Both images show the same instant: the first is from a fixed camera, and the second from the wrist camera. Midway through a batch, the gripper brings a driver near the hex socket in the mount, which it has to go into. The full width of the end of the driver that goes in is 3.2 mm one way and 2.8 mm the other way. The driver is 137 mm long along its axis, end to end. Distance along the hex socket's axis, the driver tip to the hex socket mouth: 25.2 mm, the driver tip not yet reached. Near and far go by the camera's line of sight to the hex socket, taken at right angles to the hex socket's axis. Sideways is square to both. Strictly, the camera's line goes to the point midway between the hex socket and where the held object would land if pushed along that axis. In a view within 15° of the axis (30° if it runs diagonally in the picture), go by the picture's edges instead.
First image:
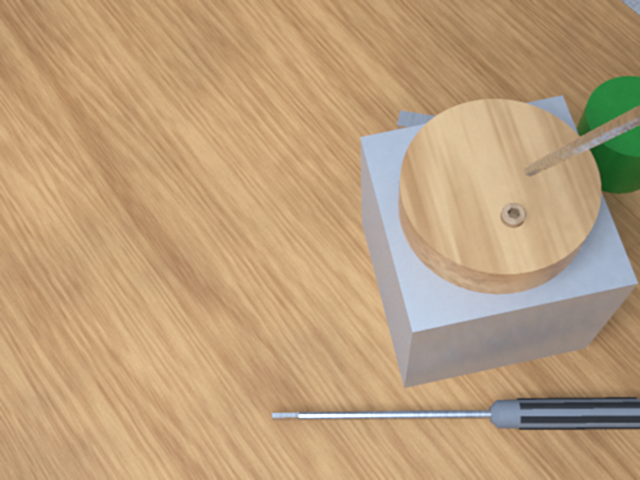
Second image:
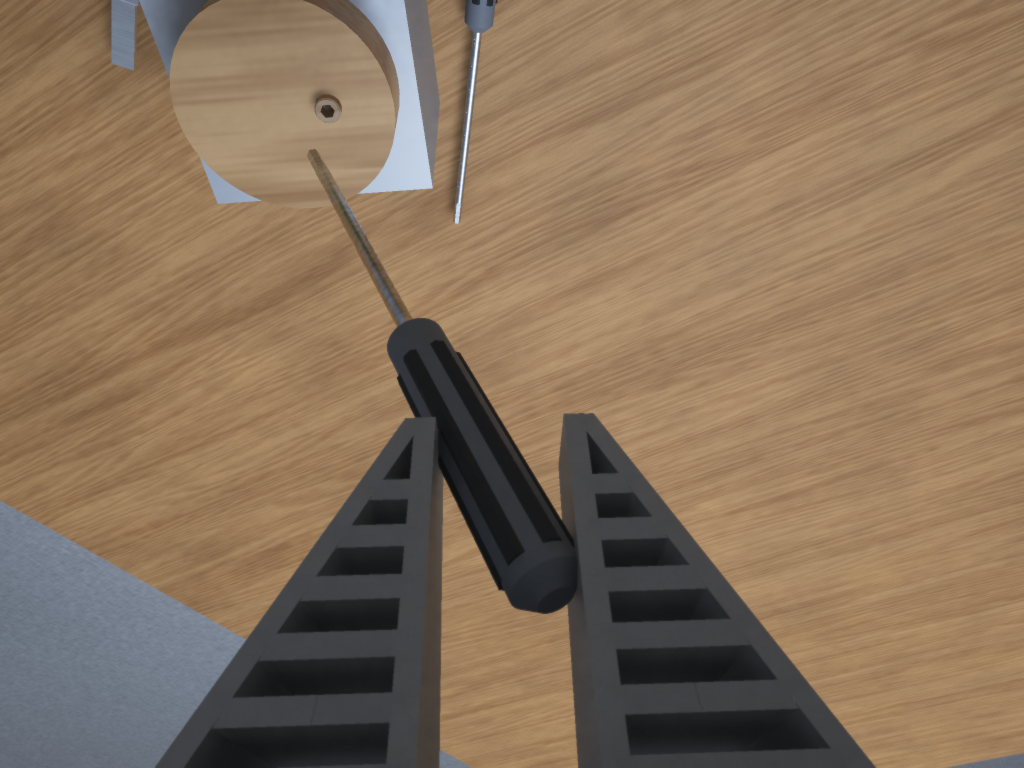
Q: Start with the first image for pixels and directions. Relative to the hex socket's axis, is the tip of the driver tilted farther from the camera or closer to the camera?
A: Farther

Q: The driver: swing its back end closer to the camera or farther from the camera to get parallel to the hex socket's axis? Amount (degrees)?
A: Farther, 17.9°

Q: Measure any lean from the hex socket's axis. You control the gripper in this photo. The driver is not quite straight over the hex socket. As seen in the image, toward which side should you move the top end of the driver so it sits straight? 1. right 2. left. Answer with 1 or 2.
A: 2

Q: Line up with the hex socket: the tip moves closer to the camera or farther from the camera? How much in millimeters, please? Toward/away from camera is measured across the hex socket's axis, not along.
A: Farther, 0.1 mm

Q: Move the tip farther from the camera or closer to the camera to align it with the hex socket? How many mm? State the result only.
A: Farther, 0.1 mm

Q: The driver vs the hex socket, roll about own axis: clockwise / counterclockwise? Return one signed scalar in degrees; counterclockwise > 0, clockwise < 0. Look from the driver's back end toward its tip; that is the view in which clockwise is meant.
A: -3.1

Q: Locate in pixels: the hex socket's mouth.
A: (513, 213)

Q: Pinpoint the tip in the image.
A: (529, 170)

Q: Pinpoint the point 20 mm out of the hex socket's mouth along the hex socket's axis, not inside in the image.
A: (525, 180)

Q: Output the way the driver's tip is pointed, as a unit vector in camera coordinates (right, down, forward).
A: [-0.04, 0.06, 1.00]

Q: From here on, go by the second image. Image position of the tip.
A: (313, 154)

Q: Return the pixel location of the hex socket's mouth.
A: (327, 111)

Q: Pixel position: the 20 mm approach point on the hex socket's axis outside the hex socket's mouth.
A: (315, 144)

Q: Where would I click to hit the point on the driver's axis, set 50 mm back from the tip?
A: (366, 252)

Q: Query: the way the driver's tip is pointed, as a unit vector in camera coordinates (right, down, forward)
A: [-0.40, -0.62, 0.68]

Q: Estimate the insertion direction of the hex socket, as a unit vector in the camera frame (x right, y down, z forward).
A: [-0.03, -0.70, 0.71]

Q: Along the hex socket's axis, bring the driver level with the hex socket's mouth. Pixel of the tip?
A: (327, 111)

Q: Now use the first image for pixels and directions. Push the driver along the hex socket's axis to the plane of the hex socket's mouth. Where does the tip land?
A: (514, 213)

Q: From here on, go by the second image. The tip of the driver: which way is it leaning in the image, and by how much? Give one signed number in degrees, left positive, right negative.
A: 18.3°

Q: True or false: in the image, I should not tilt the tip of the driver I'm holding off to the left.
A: True
